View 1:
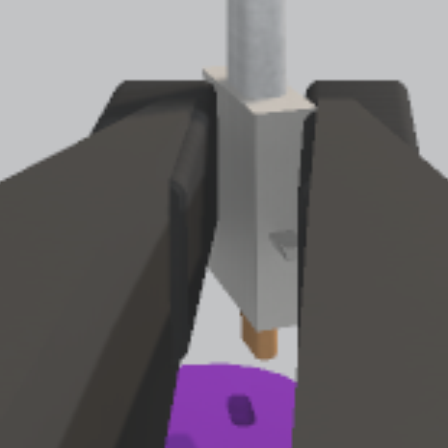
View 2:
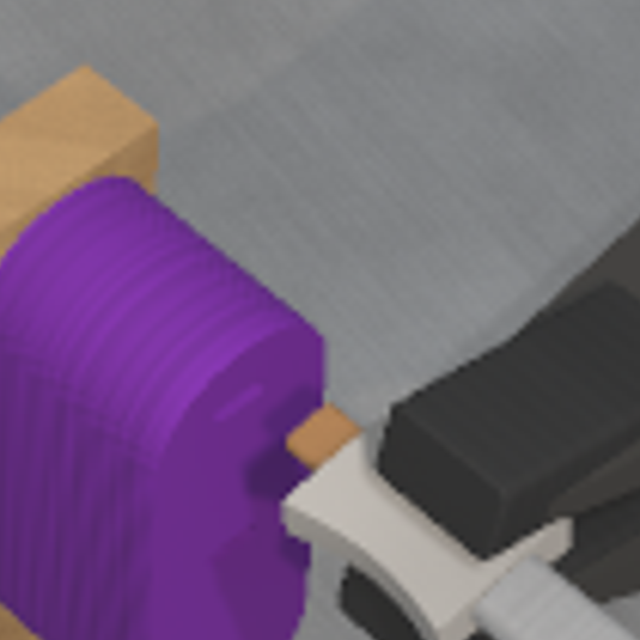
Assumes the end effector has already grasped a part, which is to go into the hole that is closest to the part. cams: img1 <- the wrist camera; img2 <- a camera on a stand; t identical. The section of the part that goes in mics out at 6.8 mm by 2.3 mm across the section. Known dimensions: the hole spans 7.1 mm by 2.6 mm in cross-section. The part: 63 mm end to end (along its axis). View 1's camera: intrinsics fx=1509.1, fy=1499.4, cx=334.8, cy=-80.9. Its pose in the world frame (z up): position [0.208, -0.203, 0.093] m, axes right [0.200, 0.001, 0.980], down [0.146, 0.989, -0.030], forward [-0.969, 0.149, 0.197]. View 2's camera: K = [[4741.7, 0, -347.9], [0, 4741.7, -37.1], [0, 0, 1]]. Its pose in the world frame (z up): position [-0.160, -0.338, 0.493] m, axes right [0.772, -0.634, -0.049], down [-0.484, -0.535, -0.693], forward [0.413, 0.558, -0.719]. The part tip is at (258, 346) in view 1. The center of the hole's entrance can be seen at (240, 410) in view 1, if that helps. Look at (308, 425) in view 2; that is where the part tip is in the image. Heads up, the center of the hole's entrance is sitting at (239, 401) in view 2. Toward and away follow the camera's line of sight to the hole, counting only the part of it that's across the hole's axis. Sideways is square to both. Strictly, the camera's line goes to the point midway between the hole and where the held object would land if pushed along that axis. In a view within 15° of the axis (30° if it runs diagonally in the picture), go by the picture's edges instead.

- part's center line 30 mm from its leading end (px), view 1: (256, 56)
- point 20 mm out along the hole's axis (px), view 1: (238, 223)
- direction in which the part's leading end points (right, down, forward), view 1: [0.00, 0.99, 0.15]
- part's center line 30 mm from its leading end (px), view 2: (527, 607)
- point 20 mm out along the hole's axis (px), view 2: (380, 519)
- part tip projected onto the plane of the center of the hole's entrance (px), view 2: (254, 380)
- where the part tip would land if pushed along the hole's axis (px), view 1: (259, 418)
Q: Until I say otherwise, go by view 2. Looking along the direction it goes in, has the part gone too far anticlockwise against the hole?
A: Yes
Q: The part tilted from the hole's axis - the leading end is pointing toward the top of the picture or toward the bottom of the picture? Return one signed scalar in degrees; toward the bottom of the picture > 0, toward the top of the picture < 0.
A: 0
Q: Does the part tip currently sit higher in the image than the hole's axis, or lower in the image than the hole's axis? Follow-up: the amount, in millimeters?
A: higher, 2.6 mm
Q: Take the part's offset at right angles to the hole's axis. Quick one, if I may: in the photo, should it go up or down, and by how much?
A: Down, 2.6 mm
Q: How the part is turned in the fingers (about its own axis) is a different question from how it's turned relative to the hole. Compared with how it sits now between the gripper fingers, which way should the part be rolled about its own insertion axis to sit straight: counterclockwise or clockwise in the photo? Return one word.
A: clockwise
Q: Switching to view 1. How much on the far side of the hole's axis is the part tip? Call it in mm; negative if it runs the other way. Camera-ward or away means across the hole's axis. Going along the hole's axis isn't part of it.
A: -1.8
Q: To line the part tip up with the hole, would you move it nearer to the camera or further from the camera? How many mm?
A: further, 1.8 mm
